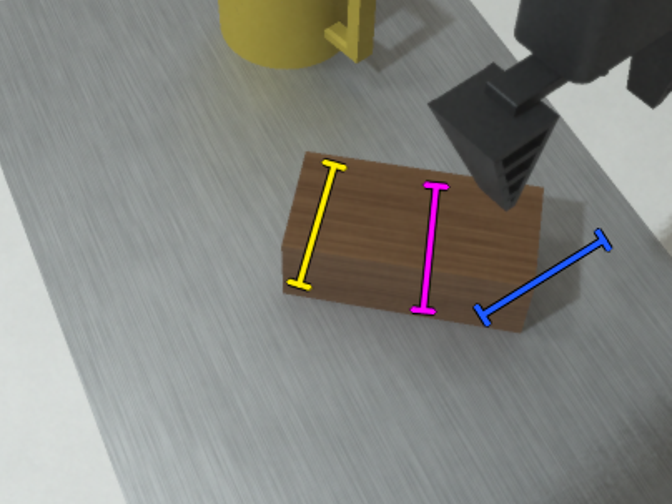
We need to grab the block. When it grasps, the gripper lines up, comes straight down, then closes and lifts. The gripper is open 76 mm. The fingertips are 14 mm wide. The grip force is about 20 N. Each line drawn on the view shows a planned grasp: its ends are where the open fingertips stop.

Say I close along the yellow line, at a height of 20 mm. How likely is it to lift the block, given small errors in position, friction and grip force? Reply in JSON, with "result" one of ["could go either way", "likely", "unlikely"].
{"result": "likely"}
